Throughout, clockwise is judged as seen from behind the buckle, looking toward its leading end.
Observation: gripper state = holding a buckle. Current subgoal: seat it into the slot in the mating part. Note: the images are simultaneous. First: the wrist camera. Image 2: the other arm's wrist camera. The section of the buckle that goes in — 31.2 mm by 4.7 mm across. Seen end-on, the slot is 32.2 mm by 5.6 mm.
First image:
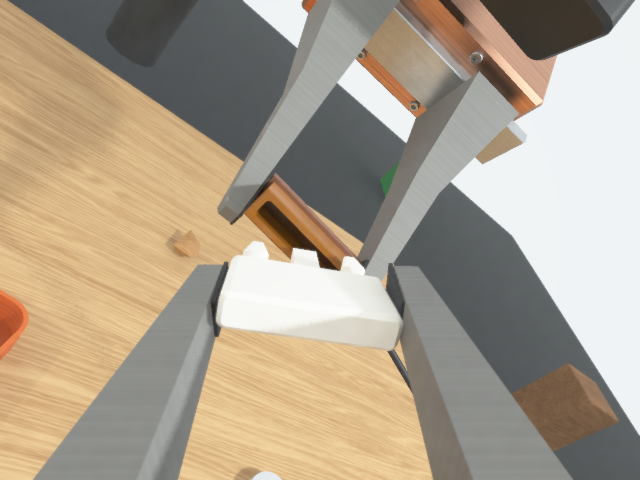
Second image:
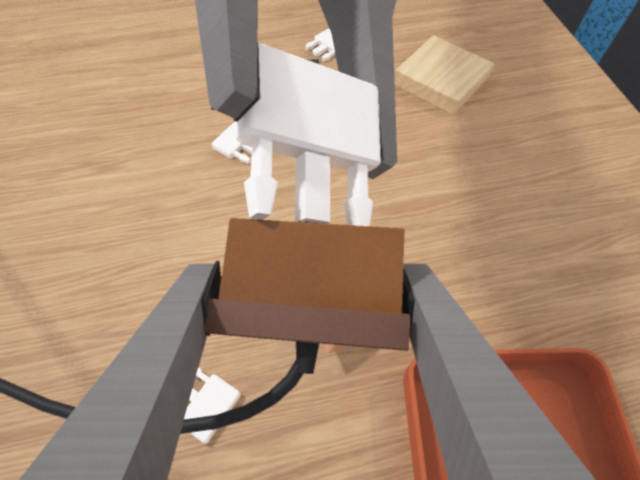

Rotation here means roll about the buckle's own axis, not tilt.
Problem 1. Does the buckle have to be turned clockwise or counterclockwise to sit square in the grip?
Counterclockwise
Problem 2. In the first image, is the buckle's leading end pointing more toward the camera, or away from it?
Away
